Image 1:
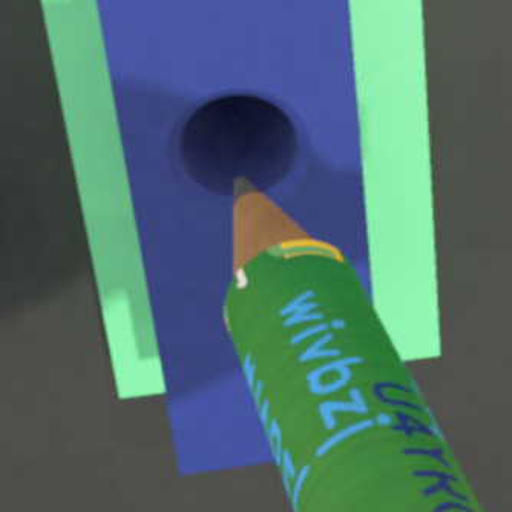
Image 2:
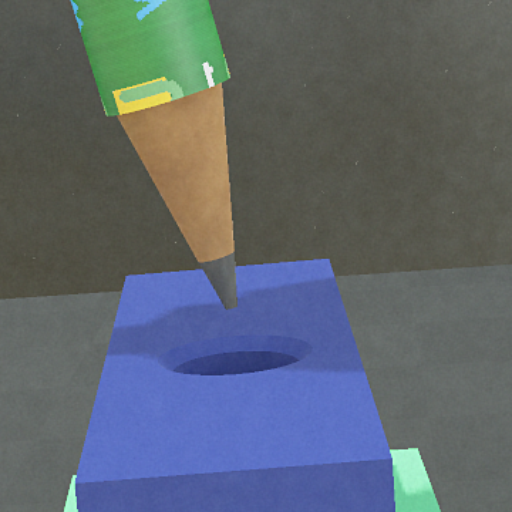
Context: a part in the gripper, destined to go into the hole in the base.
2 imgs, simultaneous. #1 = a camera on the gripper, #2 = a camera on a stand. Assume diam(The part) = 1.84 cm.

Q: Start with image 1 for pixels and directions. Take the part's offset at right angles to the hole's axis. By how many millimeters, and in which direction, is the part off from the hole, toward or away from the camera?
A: 1.3 mm away from the camera

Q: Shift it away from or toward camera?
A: Toward

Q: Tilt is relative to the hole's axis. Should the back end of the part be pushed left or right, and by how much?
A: Left, 11.7°
